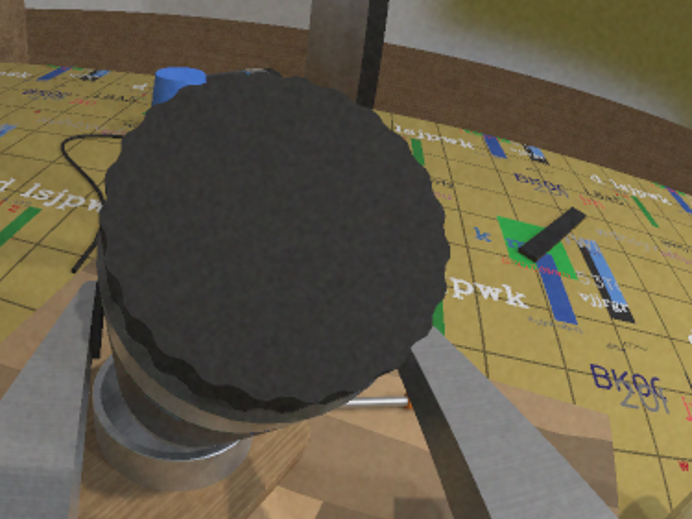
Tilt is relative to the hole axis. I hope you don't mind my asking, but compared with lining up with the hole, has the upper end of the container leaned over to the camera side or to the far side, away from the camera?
Camera side

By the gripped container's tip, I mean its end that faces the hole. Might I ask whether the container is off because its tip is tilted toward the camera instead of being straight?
No

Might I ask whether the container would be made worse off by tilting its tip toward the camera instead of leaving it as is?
No

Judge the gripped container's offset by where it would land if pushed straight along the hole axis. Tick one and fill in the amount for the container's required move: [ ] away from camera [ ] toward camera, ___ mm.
Away from camera, 4 mm

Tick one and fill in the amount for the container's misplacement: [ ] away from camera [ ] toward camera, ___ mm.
Toward camera, 4 mm

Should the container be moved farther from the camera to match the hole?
Yes

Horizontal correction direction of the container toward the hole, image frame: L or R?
L

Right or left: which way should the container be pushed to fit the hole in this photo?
It should be pushed to the left.

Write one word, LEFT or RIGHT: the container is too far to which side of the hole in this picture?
RIGHT

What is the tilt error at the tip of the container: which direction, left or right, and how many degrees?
Left, 4°
